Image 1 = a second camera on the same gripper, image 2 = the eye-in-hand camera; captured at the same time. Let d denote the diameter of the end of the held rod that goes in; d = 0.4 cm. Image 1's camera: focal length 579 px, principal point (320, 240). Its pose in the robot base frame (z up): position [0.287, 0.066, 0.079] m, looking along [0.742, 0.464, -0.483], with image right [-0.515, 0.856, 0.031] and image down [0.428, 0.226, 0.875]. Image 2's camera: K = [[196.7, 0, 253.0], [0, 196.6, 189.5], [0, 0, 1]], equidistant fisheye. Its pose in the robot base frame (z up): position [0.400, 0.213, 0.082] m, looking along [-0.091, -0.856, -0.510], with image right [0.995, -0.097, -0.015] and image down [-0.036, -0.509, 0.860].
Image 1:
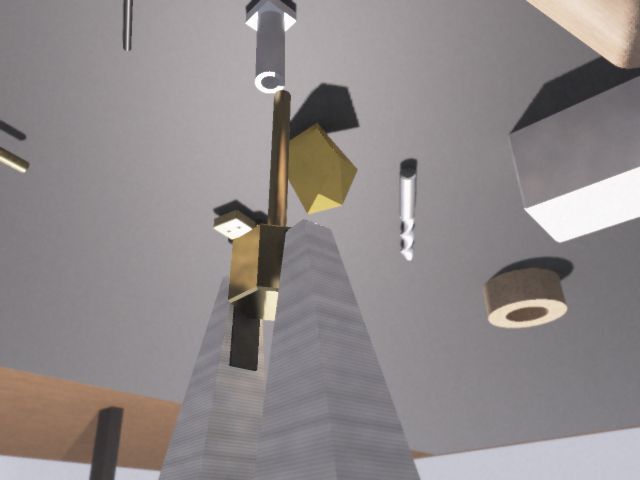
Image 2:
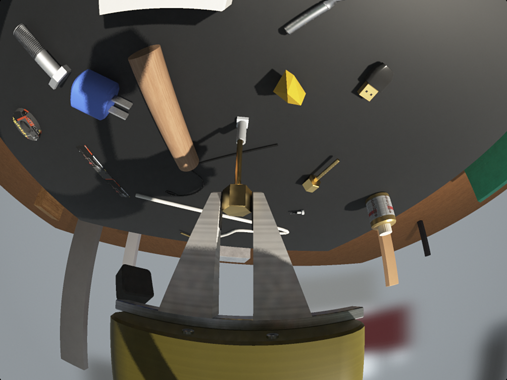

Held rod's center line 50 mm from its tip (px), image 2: (236, 204)
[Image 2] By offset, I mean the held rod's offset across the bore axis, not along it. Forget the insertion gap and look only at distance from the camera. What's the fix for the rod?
Move it away from the camera.
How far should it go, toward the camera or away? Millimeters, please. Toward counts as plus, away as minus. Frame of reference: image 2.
-3.3 mm
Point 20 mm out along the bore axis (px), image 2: (239, 162)
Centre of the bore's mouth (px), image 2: (240, 141)
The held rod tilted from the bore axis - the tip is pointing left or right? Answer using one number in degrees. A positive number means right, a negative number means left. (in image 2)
-1
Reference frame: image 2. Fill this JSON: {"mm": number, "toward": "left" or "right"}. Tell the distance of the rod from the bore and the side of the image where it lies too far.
{"mm": 0.6, "toward": "left"}
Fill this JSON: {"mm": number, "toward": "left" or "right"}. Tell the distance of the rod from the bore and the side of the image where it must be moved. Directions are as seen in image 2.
{"mm": 0.6, "toward": "right"}
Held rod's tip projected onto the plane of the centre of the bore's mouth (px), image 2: (240, 138)
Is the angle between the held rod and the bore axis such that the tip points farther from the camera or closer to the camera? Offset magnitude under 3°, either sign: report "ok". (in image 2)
ok
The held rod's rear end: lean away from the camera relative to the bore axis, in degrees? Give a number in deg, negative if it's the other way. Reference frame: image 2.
1
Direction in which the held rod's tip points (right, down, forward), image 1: [0.00, -0.87, 0.49]
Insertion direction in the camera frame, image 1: [-0.03, -0.87, 0.48]
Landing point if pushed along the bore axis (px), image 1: (282, 87)
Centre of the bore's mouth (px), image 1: (270, 82)
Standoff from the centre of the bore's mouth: 2.2 mm
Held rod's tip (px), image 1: (282, 94)
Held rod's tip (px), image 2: (240, 140)
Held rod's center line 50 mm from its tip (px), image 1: (274, 285)
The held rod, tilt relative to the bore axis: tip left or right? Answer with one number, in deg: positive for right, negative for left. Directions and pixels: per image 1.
2
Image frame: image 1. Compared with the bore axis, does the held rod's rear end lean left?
Yes
